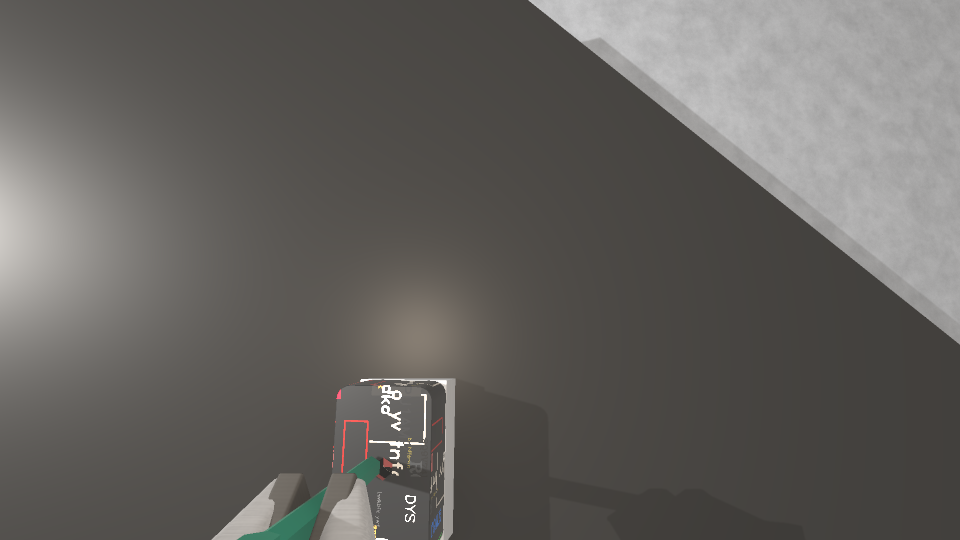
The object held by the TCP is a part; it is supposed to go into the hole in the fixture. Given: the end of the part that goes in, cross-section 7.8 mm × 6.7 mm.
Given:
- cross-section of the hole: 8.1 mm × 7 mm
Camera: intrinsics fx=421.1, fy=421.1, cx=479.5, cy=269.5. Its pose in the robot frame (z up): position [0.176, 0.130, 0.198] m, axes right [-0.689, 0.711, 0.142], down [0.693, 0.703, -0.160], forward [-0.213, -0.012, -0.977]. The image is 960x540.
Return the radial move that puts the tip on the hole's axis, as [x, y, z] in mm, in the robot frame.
[-1.9, 3.5, 1.1]
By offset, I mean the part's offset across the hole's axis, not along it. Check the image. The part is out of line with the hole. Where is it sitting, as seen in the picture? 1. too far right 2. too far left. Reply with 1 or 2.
2
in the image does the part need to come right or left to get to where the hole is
right
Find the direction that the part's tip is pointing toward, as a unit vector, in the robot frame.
[-0.04, 0.16, -0.99]
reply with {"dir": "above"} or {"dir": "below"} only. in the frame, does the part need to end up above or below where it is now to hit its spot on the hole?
{"dir": "below"}
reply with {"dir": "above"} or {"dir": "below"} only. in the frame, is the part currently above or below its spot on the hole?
{"dir": "above"}
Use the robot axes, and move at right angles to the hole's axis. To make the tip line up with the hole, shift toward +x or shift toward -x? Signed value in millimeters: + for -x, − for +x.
1.9
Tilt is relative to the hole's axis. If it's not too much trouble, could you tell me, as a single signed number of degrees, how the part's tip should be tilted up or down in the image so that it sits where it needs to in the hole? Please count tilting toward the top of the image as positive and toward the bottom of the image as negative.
+4.9°
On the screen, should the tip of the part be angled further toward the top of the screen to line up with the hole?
Yes
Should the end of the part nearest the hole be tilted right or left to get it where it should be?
right
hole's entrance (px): (383, 469)
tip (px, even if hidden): (371, 467)
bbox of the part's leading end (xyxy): [362, 457, 379, 476]
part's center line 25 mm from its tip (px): (351, 483)
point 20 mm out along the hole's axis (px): (360, 487)
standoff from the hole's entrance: 1.9 mm
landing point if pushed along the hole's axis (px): (373, 465)
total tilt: 9.7 degrees
